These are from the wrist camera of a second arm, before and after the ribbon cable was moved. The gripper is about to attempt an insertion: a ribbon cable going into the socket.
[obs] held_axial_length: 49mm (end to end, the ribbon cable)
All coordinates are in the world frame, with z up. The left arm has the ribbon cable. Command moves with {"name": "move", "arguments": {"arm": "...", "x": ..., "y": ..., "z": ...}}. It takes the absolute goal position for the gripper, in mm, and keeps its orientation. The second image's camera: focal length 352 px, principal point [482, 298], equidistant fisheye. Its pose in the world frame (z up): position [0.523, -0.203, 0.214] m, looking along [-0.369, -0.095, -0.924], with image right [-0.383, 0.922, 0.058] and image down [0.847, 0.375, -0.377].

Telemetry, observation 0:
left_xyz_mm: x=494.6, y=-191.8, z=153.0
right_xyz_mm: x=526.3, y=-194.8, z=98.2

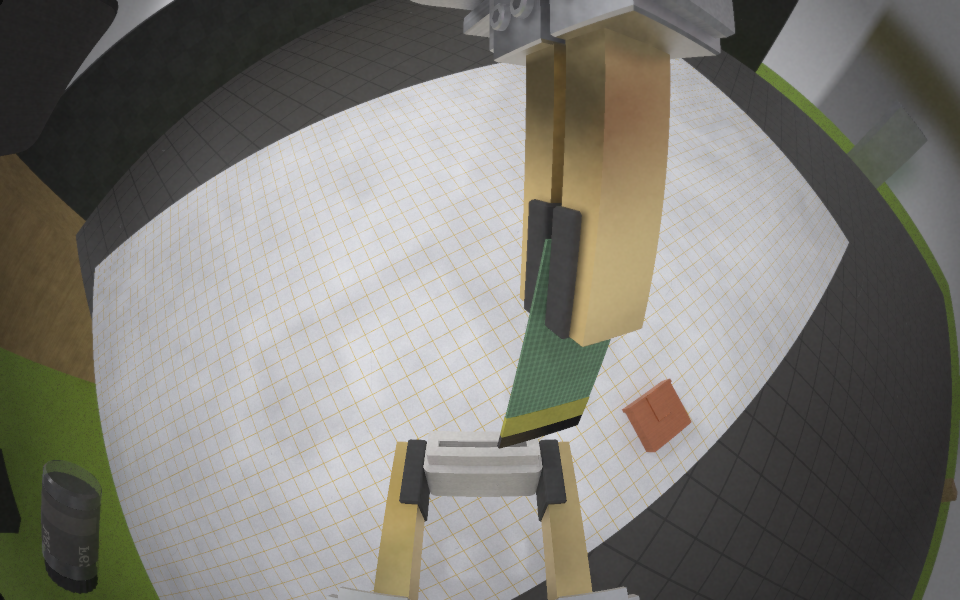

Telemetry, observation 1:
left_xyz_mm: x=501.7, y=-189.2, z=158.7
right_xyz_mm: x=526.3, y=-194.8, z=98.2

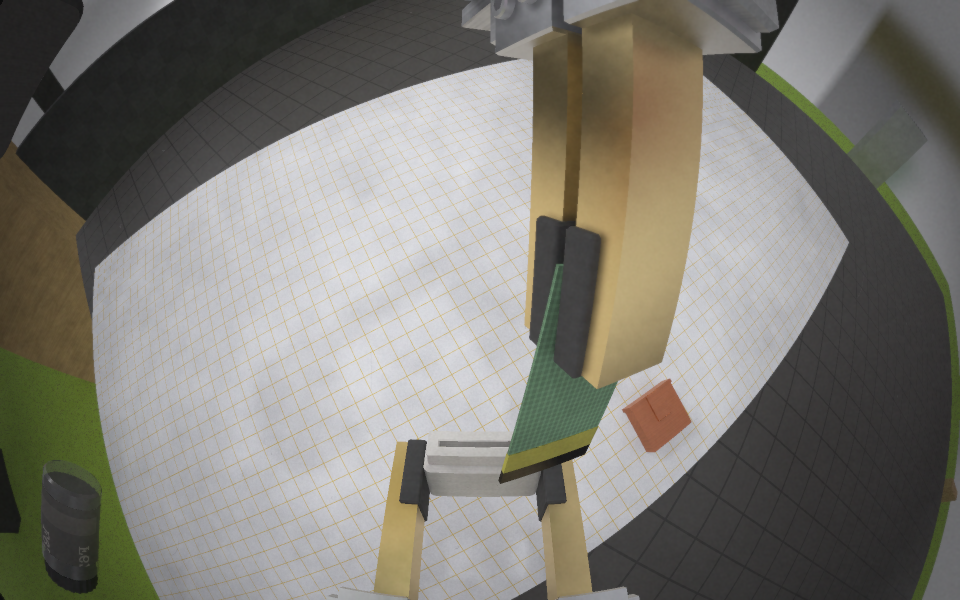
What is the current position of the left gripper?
x=501.7, y=-189.2, z=158.7
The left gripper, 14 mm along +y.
{"name": "move", "arguments": {"arm": "left", "x": 501.7, "y": -175.2, "z": 158.7}}
